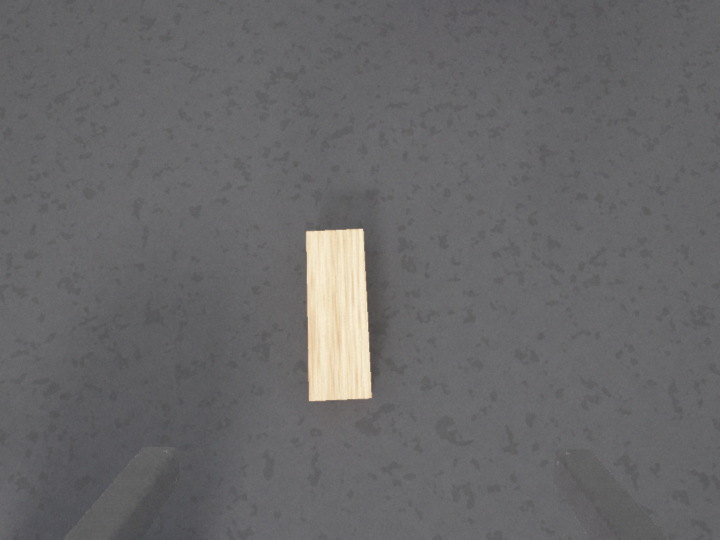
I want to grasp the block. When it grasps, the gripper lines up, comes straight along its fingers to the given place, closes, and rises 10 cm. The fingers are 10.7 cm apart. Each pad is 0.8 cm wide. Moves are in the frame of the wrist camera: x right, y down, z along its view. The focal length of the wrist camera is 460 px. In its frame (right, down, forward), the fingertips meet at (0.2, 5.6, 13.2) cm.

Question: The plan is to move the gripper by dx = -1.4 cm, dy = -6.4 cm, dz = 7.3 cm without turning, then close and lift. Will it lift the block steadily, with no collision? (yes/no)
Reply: no

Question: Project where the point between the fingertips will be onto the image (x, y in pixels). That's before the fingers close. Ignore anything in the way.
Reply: (332, 252)

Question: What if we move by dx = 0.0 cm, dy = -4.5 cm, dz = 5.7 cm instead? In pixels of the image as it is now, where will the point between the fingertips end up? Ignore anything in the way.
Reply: (363, 297)

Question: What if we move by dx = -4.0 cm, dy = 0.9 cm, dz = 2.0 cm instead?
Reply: (242, 467)

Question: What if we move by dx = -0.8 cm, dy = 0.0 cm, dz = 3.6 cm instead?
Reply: (341, 423)

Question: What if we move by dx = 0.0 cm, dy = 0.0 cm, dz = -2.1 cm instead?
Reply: (366, 502)
